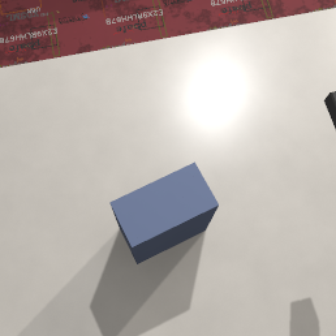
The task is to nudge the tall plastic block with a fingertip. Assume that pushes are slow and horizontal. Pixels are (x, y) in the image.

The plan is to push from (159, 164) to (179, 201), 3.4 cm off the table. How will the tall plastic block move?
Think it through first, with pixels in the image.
In the image, it goes mostly down.
The center of mass is at (163, 218).
The push's line passes right of the center of mass.
Pushing down, right of the center of mass, turns it clockwise.
Answer: It slides, and turns clockwise by about 30° (seen from above).
